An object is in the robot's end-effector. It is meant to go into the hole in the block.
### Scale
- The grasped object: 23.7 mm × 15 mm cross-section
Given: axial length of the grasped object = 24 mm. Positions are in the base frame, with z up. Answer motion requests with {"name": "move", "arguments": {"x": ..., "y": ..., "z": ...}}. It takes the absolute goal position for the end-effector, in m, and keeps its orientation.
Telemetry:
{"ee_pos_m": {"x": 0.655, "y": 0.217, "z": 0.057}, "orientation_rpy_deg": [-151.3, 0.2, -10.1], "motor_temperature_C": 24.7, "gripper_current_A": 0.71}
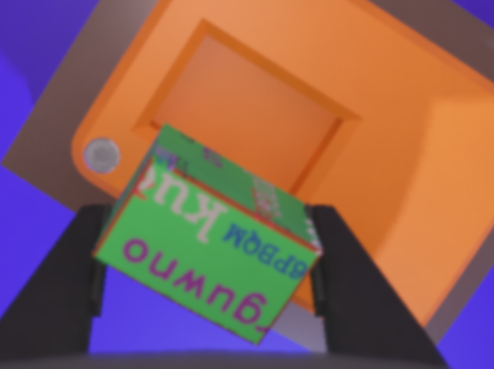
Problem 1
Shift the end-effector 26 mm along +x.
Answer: {"name": "move", "arguments": {"x": 0.681, "y": 0.217, "z": 0.057}}
